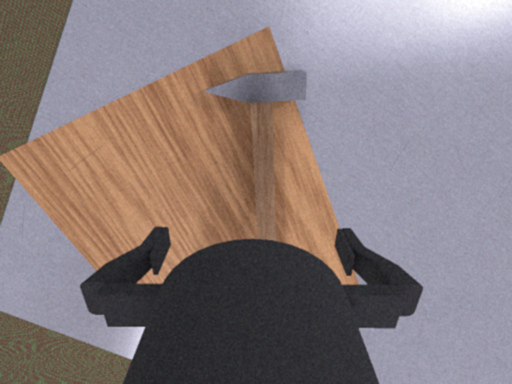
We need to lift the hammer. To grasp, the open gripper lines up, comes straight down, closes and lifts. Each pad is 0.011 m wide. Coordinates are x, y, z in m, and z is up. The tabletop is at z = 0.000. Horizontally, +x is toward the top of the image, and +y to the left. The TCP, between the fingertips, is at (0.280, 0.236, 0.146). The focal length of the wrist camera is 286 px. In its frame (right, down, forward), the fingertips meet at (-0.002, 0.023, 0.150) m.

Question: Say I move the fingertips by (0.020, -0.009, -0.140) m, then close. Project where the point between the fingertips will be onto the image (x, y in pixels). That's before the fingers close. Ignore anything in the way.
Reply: (263, 131)

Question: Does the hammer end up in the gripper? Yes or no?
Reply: Yes

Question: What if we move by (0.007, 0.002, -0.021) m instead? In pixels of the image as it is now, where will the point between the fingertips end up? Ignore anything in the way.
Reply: (249, 205)

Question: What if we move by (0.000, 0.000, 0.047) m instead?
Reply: (252, 309)

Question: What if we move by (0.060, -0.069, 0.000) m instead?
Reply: (411, 121)
